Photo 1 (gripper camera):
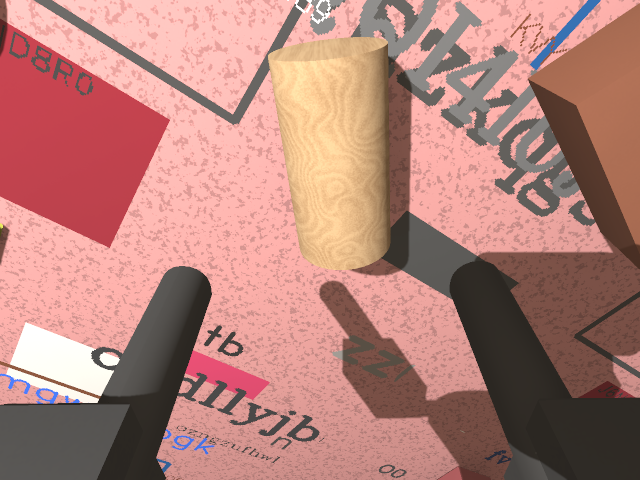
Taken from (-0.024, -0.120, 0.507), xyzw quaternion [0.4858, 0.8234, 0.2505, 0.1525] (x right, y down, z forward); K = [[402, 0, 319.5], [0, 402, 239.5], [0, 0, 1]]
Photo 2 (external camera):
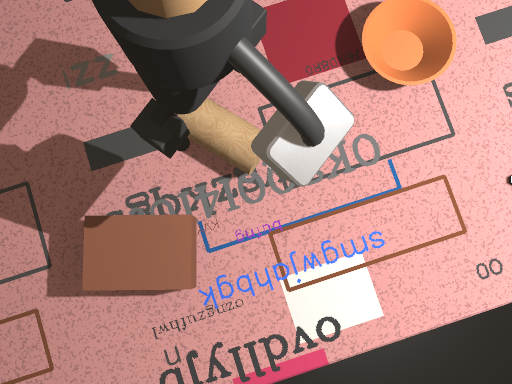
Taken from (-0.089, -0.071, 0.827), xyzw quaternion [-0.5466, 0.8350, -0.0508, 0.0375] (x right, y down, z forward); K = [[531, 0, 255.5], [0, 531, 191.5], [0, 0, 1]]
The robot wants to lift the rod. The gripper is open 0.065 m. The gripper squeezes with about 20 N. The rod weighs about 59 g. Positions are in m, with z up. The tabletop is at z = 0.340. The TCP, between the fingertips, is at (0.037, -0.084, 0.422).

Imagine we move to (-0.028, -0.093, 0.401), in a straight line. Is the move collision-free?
Yes
